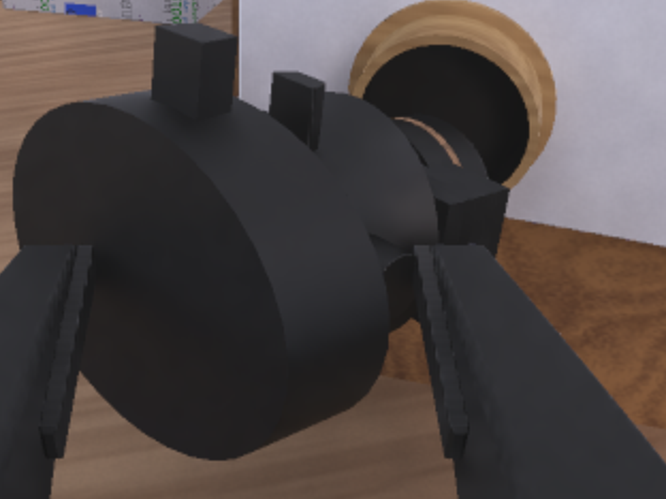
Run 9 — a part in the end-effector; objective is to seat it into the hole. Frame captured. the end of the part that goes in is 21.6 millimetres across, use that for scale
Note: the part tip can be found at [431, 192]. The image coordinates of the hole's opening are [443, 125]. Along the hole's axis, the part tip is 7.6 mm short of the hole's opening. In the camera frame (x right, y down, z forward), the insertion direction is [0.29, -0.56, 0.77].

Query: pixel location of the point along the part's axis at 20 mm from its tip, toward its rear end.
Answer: [325, 221]
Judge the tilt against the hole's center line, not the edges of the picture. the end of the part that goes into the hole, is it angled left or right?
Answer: right
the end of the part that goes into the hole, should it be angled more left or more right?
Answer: left
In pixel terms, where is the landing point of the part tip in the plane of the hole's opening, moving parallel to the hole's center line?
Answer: [438, 167]
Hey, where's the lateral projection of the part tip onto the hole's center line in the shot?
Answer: [435, 149]
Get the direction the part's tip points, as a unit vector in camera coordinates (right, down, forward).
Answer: [0.76, -0.26, 0.60]
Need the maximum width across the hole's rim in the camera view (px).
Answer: 172
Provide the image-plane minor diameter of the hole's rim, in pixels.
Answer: 154
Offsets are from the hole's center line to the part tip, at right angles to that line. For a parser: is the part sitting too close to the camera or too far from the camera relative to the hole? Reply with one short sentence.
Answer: It is too far from the camera.
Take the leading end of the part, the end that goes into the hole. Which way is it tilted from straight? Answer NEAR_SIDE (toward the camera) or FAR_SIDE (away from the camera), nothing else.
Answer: FAR_SIDE
